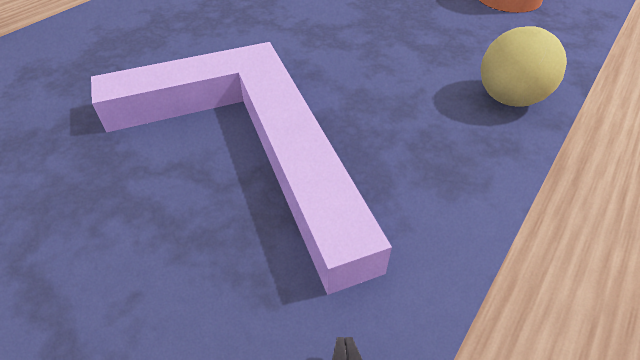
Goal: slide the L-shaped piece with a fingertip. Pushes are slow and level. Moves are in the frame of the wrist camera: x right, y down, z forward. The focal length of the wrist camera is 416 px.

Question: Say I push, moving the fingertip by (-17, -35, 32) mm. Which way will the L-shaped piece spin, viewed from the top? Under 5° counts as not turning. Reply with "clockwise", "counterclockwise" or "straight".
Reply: straight
